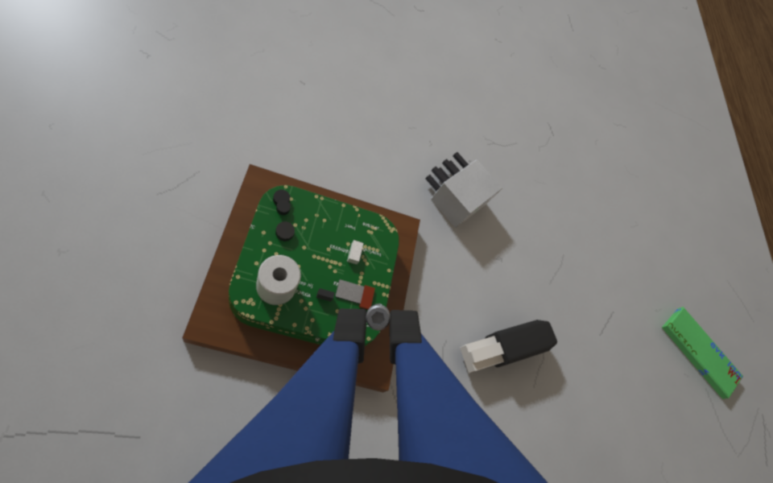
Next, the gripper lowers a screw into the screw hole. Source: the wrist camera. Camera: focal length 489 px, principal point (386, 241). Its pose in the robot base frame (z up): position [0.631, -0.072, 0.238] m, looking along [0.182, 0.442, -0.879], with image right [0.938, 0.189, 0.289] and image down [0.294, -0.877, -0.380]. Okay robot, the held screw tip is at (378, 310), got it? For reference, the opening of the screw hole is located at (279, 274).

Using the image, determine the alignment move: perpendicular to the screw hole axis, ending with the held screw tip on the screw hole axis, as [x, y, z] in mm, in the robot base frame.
[-37.3, 3.7, 0.0]
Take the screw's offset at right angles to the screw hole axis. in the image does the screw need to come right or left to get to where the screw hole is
left
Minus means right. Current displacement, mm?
-35.9 mm
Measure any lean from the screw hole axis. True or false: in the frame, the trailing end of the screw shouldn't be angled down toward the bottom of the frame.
True
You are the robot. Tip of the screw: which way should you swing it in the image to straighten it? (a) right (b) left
b
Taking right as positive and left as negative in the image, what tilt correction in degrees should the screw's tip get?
-14.9°
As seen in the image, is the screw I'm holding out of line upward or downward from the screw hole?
downward
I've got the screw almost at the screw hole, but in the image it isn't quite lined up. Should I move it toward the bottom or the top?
top
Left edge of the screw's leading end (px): (371, 309)
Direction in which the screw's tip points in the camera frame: [-0.01, 0.03, 1.00]
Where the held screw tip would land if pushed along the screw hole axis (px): (376, 311)
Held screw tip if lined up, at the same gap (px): (280, 272)
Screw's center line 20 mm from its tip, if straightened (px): (395, 294)
